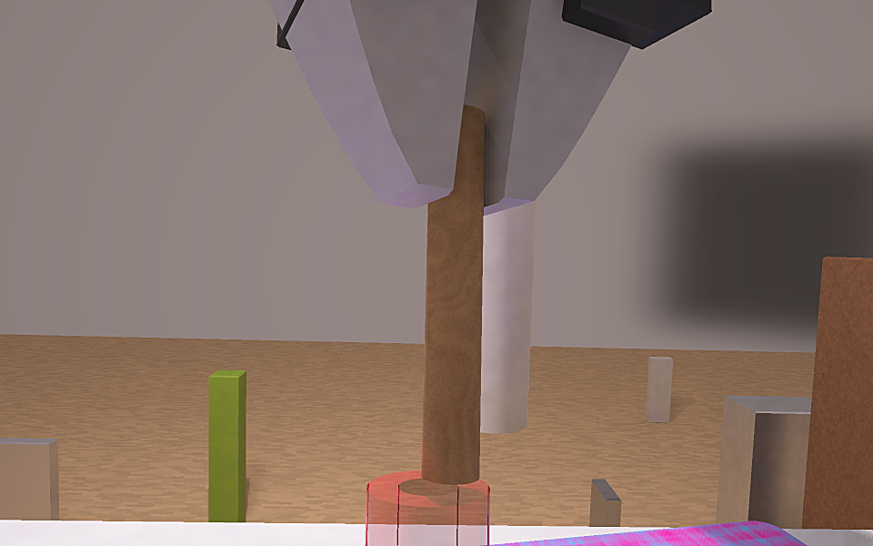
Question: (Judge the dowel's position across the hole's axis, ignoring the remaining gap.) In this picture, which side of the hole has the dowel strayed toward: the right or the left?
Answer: It has strayed toward the right.
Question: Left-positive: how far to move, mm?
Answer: 3.7 mm
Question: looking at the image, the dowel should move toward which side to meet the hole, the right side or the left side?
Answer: the left side
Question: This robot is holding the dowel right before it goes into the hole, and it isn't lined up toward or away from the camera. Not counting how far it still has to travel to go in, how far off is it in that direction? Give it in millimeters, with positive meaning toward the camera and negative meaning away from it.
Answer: +3.1 mm
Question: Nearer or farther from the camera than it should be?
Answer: nearer
